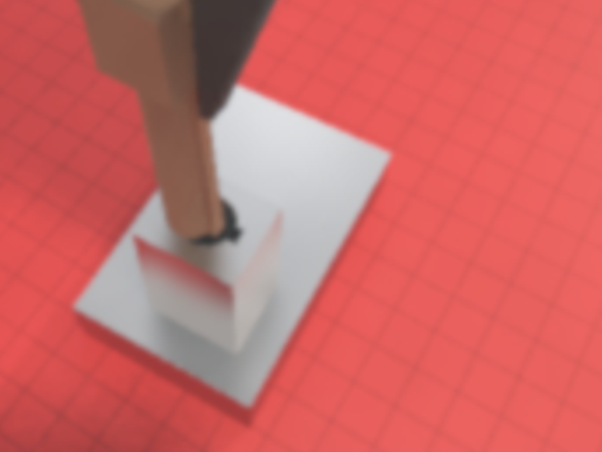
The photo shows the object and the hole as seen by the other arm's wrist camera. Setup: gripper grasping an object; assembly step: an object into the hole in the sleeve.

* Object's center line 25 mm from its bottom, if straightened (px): (182, 139)

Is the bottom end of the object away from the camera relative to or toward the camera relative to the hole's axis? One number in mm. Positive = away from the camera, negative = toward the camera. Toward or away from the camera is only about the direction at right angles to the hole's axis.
1
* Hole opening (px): (207, 220)
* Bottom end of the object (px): (191, 214)

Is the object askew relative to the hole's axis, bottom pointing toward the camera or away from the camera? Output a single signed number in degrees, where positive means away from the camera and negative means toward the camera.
-2

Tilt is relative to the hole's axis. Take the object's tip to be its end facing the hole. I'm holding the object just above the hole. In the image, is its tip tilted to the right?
Yes
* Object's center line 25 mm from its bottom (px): (177, 135)
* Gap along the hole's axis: 0 mm

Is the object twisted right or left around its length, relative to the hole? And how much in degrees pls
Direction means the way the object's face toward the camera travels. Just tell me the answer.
5° left
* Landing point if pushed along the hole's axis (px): (191, 215)
